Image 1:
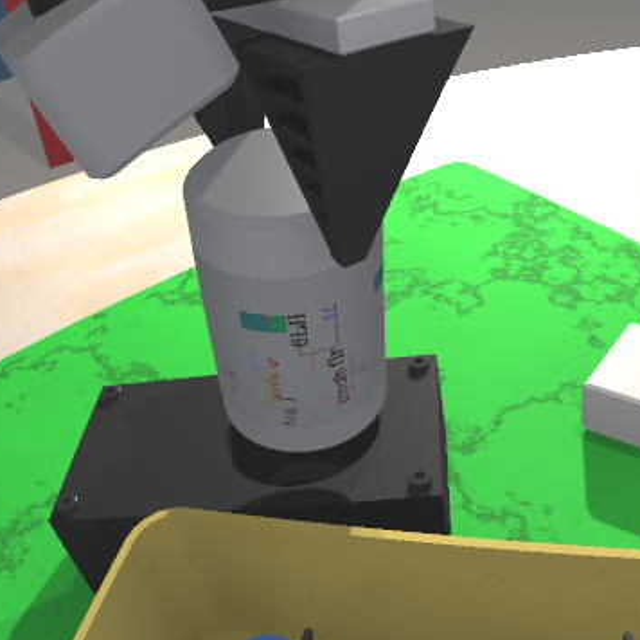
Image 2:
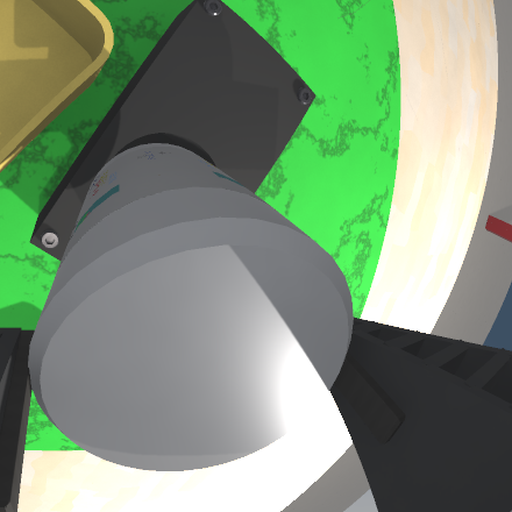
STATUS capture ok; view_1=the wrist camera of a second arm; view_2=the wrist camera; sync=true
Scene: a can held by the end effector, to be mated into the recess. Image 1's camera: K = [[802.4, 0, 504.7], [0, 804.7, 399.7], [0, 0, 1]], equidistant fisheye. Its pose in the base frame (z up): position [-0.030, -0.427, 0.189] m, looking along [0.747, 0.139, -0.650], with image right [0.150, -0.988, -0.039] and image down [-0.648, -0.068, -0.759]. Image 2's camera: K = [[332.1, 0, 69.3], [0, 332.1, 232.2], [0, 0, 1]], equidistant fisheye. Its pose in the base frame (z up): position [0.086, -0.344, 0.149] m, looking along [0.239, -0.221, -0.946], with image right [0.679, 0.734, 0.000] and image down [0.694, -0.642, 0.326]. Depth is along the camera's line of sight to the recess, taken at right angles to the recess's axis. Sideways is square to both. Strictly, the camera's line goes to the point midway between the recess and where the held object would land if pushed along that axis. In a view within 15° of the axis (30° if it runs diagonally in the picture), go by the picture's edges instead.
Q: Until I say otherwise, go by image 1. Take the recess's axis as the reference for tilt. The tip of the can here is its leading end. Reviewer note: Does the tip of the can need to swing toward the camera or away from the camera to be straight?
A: The tip needs to swing 7.3° toward the camera.
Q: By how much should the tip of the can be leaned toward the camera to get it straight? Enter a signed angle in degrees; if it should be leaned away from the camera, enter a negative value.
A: 7.3°
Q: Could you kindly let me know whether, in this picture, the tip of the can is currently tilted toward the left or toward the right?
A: The tip is tilted toward the left.
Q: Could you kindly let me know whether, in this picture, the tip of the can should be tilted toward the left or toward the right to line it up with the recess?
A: The tip should be tilted toward the right.
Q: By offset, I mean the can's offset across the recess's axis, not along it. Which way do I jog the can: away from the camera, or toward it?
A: away
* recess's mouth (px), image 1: (301, 428)
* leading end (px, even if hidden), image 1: (305, 394)
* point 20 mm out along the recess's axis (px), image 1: (287, 374)
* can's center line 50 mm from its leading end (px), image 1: (288, 243)
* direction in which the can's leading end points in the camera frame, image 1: [-0.09, 0.70, 0.71]
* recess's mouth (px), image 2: (163, 198)
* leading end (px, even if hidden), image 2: (156, 214)
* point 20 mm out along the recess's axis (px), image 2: (180, 213)
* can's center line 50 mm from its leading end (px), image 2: (182, 305)
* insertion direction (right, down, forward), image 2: [0.00, -0.33, 0.95]
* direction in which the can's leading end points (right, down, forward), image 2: [0.15, -0.36, 0.92]
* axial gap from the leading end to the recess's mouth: 1.61 cm
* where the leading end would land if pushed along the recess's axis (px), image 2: (145, 202)
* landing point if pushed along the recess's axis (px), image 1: (316, 437)
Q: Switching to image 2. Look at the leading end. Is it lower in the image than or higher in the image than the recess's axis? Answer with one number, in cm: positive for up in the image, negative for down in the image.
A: -0.15
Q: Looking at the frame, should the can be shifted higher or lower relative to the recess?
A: Higher
